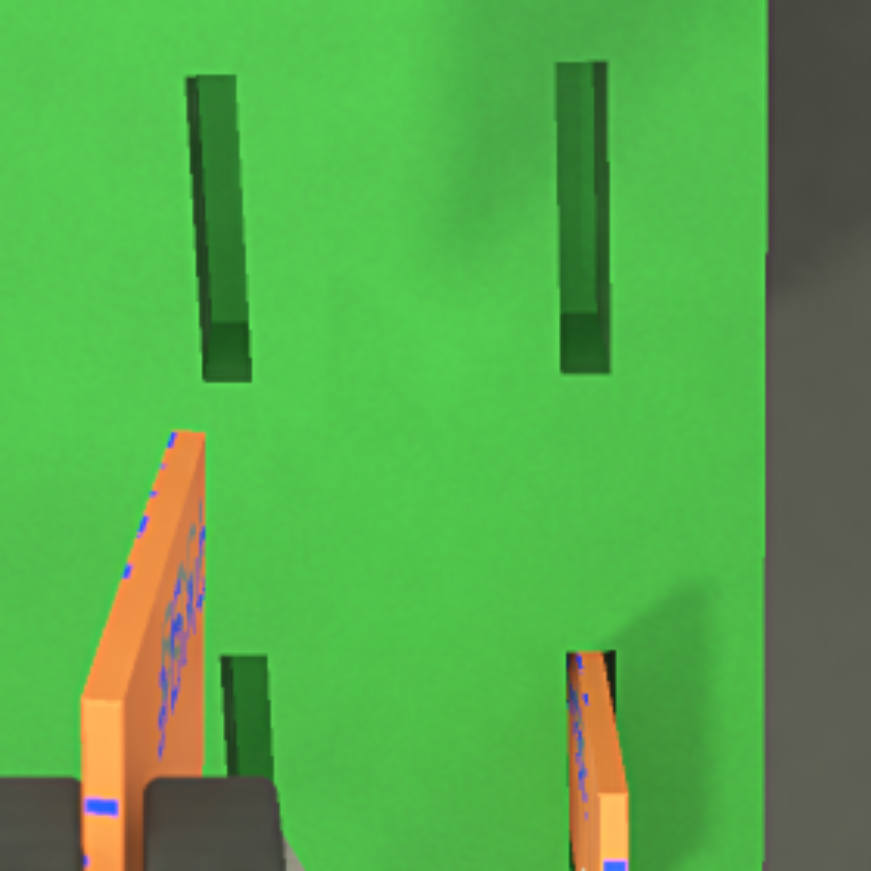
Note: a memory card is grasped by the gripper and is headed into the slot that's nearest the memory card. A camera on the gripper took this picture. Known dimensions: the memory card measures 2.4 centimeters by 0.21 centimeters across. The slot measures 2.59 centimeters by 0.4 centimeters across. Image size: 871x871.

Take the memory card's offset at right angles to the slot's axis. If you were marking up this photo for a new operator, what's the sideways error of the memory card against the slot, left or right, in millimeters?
Right, 2 mm
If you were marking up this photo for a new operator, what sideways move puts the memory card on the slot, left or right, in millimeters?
Left, 2 mm
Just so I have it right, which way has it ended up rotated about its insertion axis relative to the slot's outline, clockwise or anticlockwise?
Clockwise
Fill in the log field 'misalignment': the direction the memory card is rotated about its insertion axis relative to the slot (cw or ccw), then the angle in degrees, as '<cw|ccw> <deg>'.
cw 4
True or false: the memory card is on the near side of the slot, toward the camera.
False
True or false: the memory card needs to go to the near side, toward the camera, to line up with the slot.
True
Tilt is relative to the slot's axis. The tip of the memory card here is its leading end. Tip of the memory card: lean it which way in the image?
Left
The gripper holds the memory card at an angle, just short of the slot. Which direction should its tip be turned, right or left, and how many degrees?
Left, 4 degrees
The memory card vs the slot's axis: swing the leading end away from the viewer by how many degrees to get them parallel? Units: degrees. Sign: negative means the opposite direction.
1
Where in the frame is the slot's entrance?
(219, 231)
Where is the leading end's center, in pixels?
(188, 602)
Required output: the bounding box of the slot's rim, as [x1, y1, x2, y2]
[184, 73, 252, 383]
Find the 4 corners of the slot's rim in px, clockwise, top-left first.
(184, 75), (235, 73), (252, 382), (203, 383)
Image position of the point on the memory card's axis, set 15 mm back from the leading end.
(152, 729)
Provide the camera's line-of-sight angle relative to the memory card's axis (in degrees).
30°
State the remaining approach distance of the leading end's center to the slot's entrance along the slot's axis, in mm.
42 mm
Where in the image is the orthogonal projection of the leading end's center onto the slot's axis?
(183, 465)
